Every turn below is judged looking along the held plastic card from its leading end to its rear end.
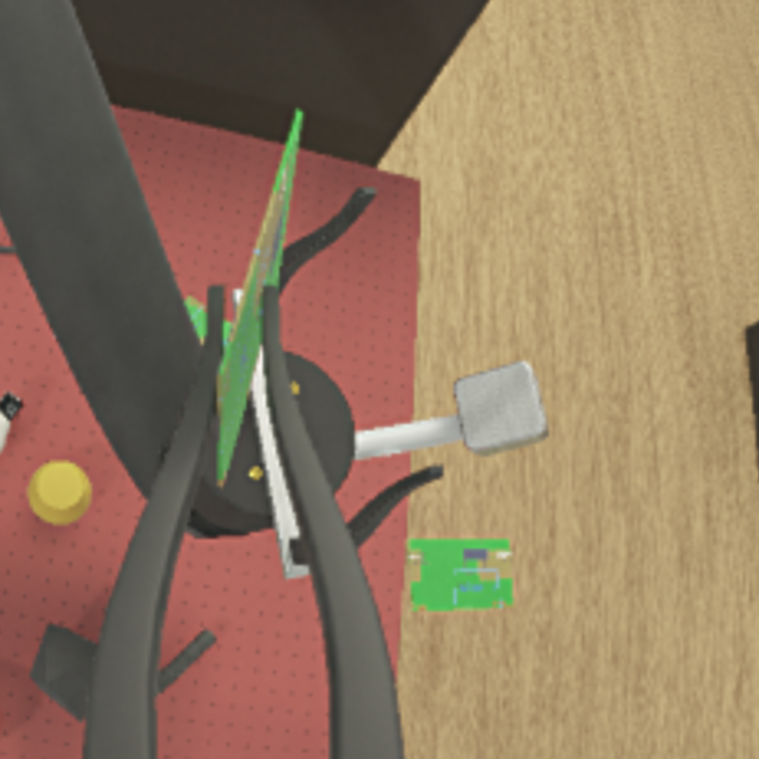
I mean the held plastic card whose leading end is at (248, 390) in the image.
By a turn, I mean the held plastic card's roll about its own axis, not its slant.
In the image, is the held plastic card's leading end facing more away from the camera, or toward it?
away
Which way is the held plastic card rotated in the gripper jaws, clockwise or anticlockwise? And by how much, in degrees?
anticlockwise, 14.7°
